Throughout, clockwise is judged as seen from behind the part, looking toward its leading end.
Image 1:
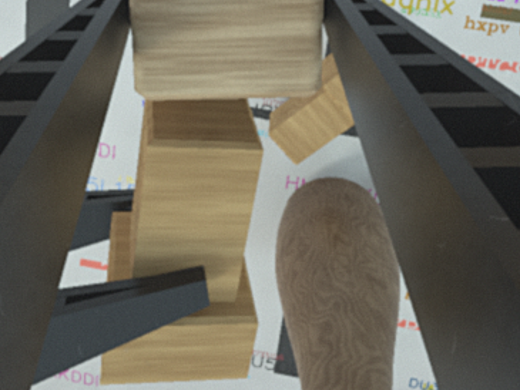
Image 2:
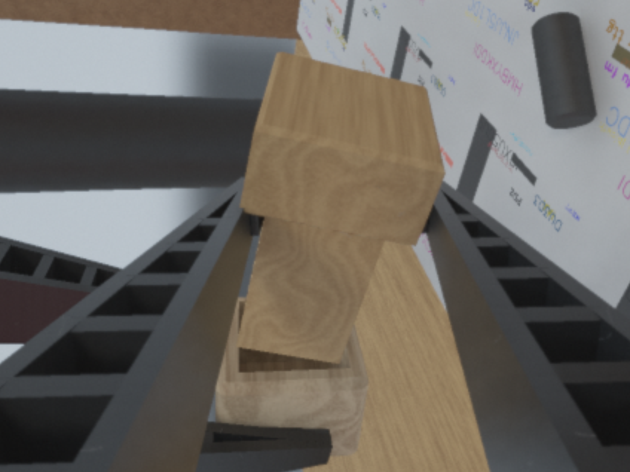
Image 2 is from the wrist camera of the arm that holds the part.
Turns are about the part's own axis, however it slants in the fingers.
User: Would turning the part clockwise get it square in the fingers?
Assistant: No
